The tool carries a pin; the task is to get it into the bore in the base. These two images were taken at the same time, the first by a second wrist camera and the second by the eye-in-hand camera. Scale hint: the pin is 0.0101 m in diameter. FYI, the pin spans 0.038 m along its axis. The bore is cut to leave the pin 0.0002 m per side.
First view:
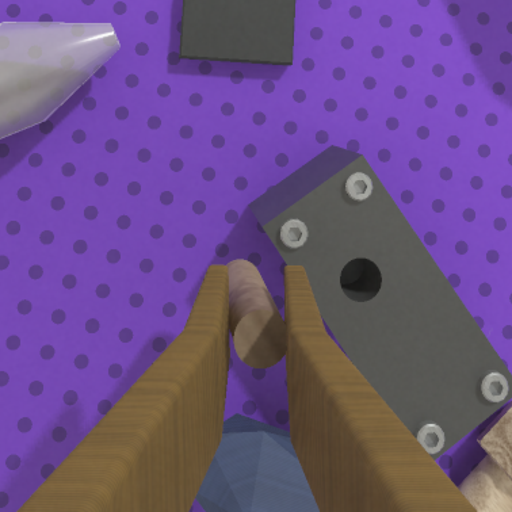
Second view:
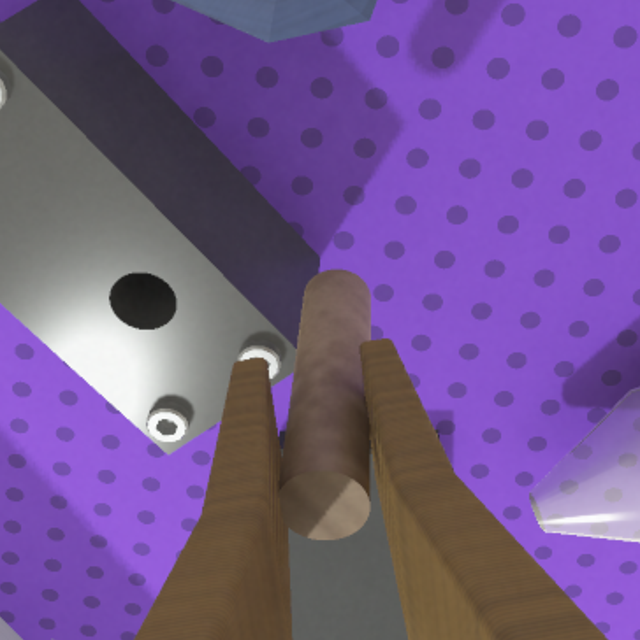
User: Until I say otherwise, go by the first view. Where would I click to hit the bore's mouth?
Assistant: (360, 279)

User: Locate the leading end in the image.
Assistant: (239, 281)

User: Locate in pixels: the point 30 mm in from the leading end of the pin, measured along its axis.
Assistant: (255, 323)

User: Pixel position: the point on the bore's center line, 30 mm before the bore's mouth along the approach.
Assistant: (404, 323)

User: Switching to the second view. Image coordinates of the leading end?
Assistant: (337, 297)

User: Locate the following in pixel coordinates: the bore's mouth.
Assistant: (143, 301)

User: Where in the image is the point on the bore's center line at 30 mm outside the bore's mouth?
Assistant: (78, 445)

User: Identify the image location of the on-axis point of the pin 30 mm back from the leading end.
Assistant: (327, 448)

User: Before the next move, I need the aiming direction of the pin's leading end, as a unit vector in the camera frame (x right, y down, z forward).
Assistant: [0.04, -0.38, 0.93]

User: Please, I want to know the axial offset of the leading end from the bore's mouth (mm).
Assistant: 1.1 mm

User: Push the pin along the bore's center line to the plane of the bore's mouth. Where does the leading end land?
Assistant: (337, 293)

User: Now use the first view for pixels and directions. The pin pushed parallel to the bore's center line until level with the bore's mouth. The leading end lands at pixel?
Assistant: (239, 279)

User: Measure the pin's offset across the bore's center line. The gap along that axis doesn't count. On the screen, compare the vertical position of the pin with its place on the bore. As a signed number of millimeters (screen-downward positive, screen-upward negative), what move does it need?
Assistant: +0.6 mm
